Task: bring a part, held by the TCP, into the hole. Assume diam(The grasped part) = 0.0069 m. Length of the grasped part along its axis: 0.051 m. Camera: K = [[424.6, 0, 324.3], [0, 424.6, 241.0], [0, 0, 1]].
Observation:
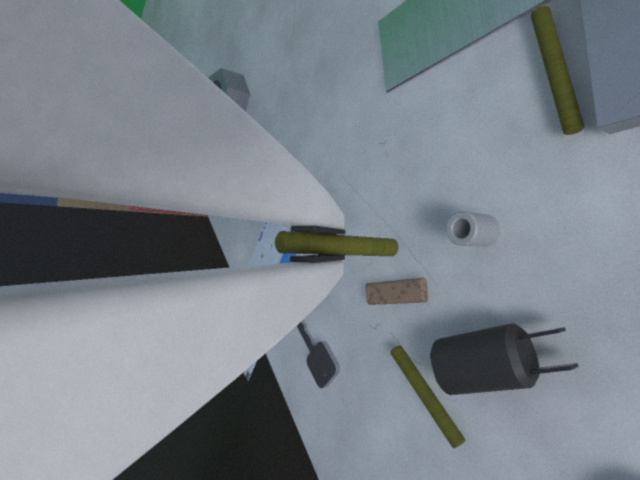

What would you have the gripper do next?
Swing the part's rear end 2° nearer to the camera, pivoting on its leading end. Shift the part 8.9 mm toward the top of the picture and 11.4 mm nearer to the camera. Then guide it straight in.
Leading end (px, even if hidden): [392, 247]
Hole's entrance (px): [460, 228]
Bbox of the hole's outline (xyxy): [452, 218, 469, 238]
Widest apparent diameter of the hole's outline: 20 px
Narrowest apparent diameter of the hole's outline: 17 px
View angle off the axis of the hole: 32°
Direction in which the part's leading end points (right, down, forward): [0.78, 0.04, 0.62]
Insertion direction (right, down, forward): [0.76, 0.03, 0.65]
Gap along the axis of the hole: 27.9 mm
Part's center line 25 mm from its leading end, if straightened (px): [345, 246]
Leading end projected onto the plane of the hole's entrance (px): [435, 248]
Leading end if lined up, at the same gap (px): [418, 224]
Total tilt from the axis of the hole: 2°
